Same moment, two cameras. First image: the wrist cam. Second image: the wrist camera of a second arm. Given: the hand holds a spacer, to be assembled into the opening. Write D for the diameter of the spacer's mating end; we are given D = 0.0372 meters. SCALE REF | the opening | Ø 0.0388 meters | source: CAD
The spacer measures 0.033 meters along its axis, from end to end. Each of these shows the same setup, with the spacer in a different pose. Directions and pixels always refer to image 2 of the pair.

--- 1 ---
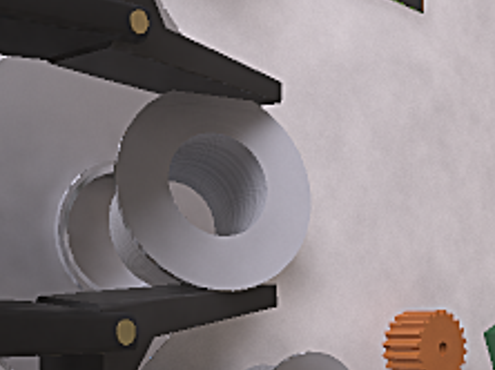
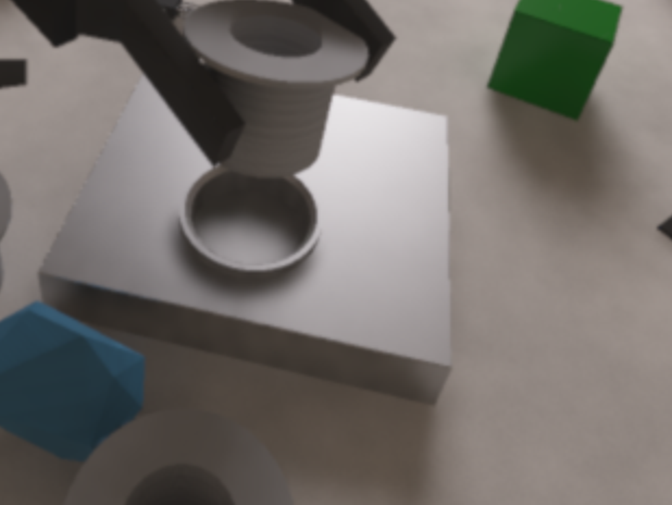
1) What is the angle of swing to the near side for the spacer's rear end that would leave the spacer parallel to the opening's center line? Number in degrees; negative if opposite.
11

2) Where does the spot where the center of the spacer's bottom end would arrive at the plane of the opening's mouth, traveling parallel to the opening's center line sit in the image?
[249, 214]

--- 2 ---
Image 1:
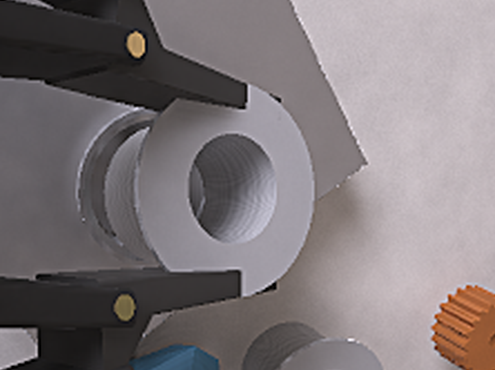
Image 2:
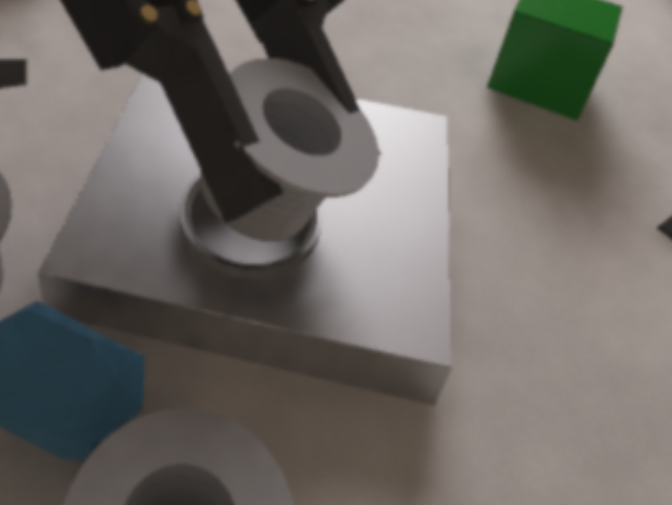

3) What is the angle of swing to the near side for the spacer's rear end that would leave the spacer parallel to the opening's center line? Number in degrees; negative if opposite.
0

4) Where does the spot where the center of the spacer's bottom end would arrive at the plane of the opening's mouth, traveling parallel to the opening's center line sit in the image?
[252, 209]
